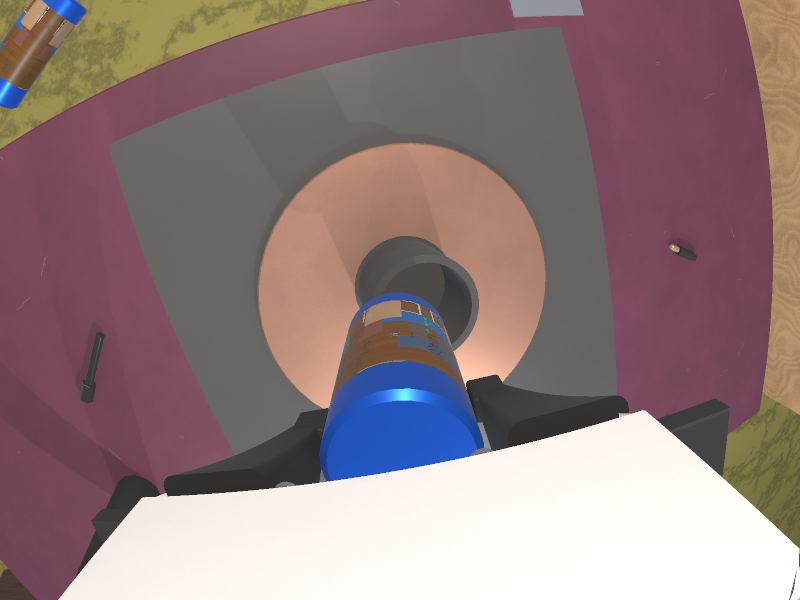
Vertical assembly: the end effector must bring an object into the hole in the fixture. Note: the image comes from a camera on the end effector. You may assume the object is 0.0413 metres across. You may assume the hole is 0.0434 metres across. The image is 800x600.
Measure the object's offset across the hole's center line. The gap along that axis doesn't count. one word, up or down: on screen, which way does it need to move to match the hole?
up

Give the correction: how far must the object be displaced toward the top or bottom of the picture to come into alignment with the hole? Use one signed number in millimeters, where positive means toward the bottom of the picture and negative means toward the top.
-8 mm

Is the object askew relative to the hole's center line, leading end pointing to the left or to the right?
right

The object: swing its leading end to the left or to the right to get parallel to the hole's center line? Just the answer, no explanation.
left
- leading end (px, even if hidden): [397, 338]
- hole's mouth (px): [426, 310]
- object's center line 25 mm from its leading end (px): [398, 363]
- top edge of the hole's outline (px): [427, 262]
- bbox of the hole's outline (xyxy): [378, 262, 471, 354]
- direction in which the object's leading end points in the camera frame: [-0.02, -0.28, 0.96]
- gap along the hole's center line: 12 mm
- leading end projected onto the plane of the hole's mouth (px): [391, 329]
